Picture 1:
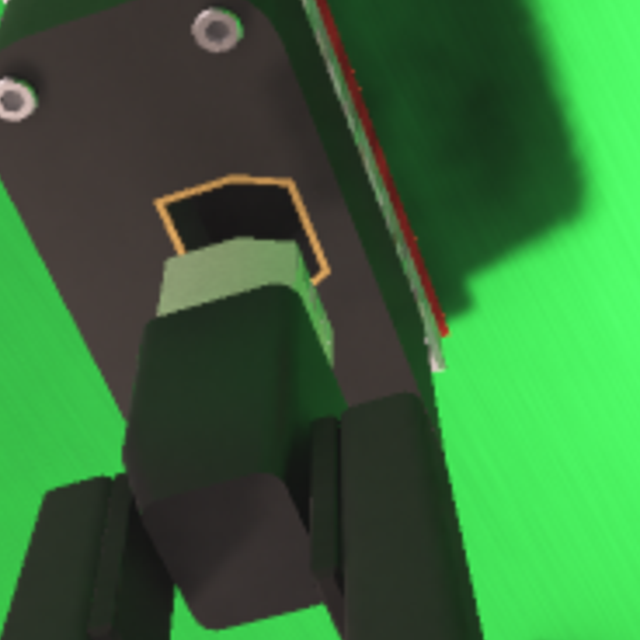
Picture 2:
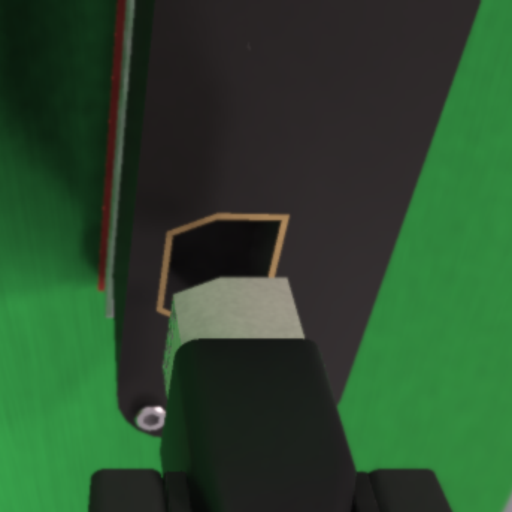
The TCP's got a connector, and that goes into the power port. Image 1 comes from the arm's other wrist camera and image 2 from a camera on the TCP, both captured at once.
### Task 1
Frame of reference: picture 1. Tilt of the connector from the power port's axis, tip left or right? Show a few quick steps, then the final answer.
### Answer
Tip at [254, 302]
30 mm back along its center line: [241, 498]
If it were straight, that would be at [253, 495]
The difference has a component of 11.3 px left
At about 11.68 px/mm, that's 11.3 / 11.68 = 1.0 mm
Its tail end leans asin(1.0 / 30) = 2° that way, so its tip points right
Final answer: Right
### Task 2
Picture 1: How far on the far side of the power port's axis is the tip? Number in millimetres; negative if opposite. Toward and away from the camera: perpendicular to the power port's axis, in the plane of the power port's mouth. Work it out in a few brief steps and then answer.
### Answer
Picture 1: tip at [254, 302], power port at [247, 246]
Picture 2: tip at [220, 330], power port at [218, 274]
Let g be the gap along the axis, d the offset away from picture 1's camera, and s the offset to the right in picture 1
s ≈ 0.8 mm
In picture 1 it looks 5.7 mm out along the axis: 0.52 g + 0.86 d = 5.7
In picture 2 it looks 6.7 mm out along the axis: 0.6 g - 0.64 d - 0.48 s = 6.7
Solving: g = 11.5 mm, d = -0.3 mm
Final answer: -0.3
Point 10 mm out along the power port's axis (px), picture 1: [247, 296]
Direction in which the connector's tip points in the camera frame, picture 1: [0.00, -0.50, 0.87]
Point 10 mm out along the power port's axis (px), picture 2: [225, 322]
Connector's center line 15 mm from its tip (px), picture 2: [237, 416]
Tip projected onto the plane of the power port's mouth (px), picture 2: [211, 273]
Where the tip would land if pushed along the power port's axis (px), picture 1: [254, 244]
